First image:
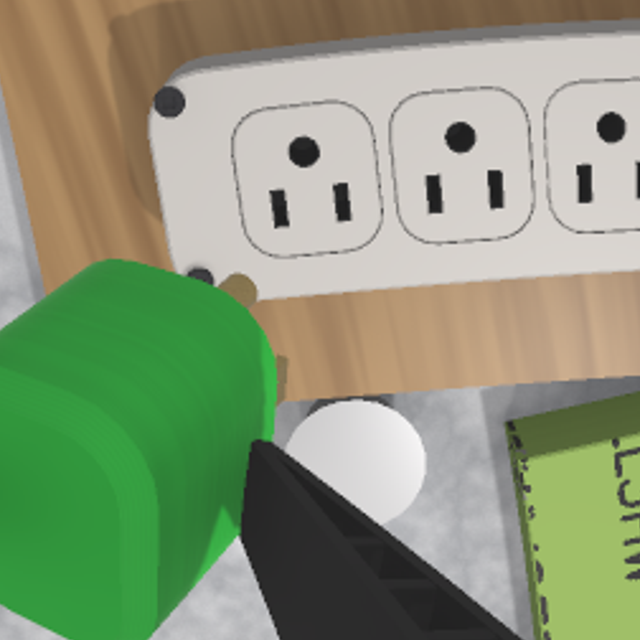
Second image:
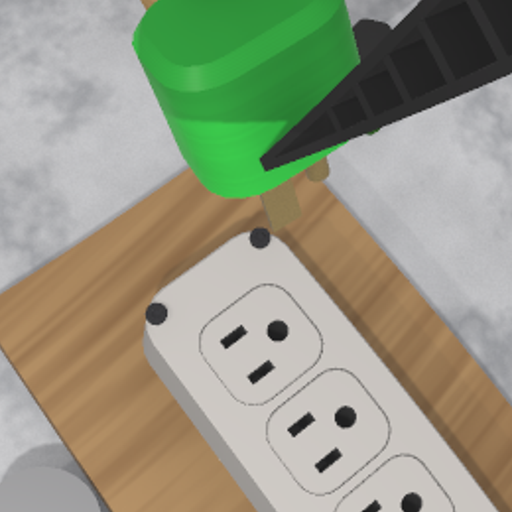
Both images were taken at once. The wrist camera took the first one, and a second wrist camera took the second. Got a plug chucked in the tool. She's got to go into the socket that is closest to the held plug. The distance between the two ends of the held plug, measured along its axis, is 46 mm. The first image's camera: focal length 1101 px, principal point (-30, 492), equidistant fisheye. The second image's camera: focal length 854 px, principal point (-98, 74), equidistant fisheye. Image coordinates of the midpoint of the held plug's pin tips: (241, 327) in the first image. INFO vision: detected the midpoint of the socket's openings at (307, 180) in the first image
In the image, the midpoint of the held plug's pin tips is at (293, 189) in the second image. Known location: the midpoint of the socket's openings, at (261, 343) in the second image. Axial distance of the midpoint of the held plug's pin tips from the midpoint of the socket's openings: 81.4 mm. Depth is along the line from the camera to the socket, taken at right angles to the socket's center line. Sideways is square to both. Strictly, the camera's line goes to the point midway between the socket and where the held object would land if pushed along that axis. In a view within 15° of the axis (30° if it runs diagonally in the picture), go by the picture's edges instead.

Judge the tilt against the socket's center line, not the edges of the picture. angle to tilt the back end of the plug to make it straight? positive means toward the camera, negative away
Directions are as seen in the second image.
+6°
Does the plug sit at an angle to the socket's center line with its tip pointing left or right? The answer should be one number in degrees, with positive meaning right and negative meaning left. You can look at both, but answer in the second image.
27
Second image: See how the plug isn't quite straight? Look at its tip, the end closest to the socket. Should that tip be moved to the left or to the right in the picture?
Left
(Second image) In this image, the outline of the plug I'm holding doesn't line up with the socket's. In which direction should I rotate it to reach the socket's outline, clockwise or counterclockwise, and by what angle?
Counterclockwise, 12°.
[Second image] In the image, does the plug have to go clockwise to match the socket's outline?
No.
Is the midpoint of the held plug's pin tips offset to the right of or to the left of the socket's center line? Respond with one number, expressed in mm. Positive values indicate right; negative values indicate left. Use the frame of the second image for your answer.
-10
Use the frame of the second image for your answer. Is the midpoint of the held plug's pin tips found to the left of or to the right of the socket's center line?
left
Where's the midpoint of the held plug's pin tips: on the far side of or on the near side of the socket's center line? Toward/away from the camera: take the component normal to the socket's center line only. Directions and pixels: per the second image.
far side
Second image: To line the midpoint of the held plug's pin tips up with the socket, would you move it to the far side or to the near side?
near side
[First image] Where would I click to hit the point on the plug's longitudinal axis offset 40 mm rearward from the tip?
(63, 495)
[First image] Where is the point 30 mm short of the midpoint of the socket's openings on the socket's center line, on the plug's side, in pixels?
(312, 219)
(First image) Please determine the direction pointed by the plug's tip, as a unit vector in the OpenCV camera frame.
[0.63, -0.54, 0.55]
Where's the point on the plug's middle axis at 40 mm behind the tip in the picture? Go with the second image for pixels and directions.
(240, 30)
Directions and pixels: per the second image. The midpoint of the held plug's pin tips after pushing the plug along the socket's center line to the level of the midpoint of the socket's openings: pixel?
(239, 314)
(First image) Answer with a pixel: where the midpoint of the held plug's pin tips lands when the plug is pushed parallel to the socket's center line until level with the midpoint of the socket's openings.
(254, 185)
